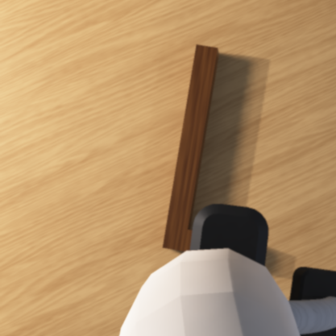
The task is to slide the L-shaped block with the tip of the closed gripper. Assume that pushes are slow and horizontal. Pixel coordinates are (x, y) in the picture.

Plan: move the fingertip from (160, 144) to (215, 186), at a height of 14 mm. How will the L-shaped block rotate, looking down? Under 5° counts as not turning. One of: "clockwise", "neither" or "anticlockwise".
neither
